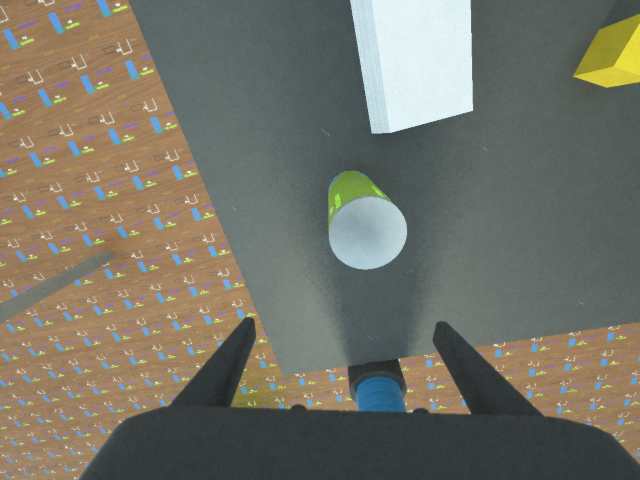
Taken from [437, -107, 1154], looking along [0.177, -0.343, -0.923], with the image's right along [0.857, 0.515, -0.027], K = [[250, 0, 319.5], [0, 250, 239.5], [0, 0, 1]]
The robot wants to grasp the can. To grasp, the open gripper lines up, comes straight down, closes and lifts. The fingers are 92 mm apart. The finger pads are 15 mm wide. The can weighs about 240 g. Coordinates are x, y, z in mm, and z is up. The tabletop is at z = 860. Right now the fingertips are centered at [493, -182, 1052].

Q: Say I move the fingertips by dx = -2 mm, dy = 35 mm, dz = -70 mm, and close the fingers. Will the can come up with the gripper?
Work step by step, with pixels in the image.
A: Open fingertips: [298, 226] and [426, 228]
Their height above the table: 123 mm
Way in: clear.
The fingers overlap it by 11 mm from their tips.
Width at the pads: 52 mm
Once gripped, the pads press on it head-on.
Weight: about 240 g
Center of mass: [356, 208], 2 mm horizontally from the middle of where it's gripped
The pads can hold that.
Answer: Yes

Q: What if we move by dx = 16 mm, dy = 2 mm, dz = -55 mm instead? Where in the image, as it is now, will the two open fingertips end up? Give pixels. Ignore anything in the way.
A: [296, 281] and [423, 283]

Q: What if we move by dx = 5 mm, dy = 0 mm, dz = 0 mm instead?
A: [264, 332] and [442, 336]
